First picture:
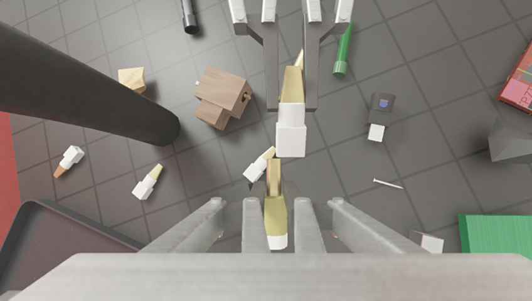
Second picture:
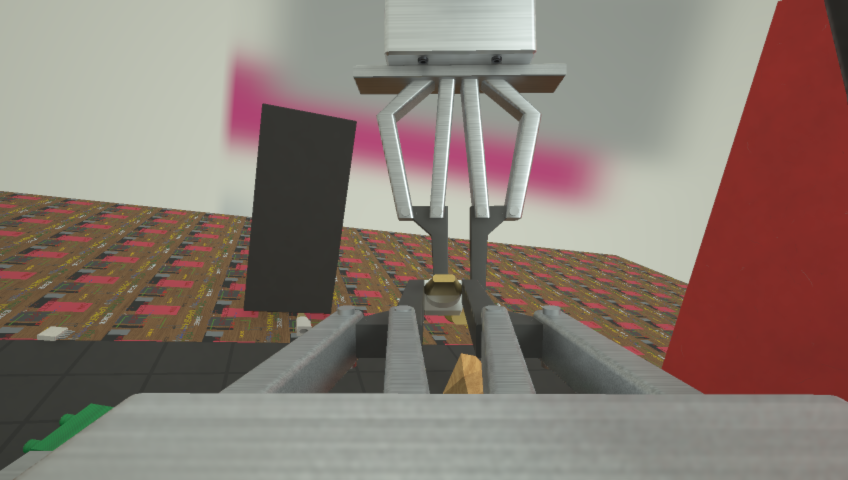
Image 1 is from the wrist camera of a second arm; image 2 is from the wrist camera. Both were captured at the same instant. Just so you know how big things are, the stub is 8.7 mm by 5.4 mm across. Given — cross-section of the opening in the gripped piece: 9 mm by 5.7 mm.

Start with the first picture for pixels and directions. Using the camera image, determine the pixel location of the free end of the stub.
[273, 159]
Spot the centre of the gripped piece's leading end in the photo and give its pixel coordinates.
[289, 153]
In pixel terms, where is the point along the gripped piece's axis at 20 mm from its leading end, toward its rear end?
[291, 118]
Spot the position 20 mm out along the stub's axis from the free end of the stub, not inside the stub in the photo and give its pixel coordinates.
[274, 125]
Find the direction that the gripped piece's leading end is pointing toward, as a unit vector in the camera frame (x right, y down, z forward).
[-0.01, 0.94, 0.34]
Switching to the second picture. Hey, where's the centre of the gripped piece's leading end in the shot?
[442, 301]
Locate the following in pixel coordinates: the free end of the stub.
[462, 318]
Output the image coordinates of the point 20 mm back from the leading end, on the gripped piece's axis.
[442, 293]
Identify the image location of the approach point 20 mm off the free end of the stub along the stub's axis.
[465, 327]
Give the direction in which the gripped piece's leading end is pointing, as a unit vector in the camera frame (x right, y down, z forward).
[0.03, 0.30, 0.95]
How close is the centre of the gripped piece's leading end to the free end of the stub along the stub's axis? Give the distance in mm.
3.8 mm
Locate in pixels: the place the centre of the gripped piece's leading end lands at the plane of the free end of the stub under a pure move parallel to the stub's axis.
[442, 300]
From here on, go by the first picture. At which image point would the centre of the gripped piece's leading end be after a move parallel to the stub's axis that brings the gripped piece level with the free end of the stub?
[289, 160]
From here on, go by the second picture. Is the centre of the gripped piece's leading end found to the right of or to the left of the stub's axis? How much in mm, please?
8.7 mm left
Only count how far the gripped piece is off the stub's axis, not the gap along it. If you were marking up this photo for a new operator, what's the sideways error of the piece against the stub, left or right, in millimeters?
Left, 8.7 mm
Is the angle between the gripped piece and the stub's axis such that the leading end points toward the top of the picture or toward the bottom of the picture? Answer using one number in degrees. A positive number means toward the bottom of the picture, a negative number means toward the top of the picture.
17
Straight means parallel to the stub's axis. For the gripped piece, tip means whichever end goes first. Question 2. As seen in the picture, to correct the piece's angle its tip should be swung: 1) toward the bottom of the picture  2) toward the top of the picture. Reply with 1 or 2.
2
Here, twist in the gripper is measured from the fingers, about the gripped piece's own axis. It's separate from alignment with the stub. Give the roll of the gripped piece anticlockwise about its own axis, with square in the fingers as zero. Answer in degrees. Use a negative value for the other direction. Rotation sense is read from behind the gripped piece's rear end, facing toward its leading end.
0
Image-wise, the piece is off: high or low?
High
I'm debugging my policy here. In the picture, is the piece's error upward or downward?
Upward
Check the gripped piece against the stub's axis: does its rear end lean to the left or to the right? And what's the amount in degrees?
1 degree left
